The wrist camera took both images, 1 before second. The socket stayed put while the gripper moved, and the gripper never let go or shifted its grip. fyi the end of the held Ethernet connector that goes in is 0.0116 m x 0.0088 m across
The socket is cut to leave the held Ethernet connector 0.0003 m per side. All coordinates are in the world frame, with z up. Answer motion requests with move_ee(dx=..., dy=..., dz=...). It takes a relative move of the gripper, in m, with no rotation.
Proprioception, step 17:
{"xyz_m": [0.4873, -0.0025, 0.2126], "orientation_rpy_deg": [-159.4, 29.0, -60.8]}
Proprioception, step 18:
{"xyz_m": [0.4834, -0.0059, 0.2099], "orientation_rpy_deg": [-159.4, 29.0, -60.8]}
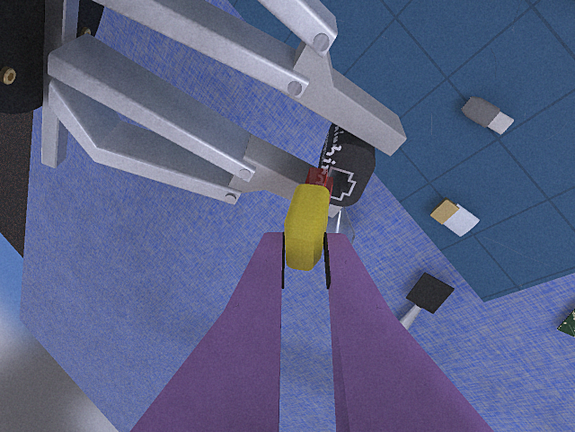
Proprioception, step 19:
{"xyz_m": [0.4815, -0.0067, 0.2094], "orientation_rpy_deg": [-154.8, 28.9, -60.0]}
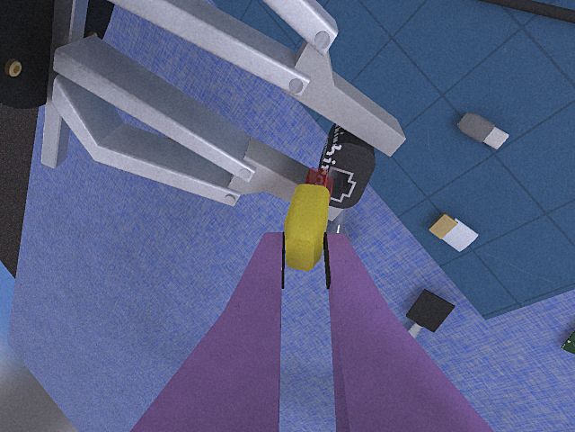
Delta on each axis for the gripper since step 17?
[-0.0058, -0.0042, -0.0032]
